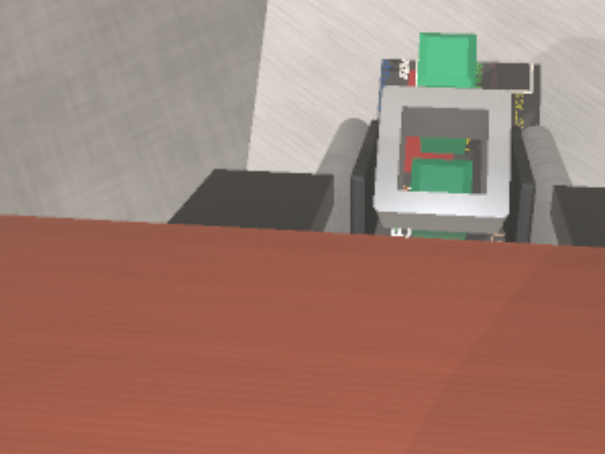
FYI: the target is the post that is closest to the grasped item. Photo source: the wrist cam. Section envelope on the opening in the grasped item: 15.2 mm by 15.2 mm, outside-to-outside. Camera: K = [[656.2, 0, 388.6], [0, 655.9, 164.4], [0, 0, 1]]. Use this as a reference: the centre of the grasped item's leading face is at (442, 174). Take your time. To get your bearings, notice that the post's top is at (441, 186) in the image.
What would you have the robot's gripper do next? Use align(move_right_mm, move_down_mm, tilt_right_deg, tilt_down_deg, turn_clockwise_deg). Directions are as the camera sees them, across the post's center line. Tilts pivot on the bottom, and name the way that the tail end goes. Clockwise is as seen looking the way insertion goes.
align(-0.1, 0.3, 0, 0, 0)
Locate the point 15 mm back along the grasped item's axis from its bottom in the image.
(443, 153)
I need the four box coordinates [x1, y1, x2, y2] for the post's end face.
[418, 164, 463, 208]
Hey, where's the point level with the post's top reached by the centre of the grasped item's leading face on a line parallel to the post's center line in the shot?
(441, 185)
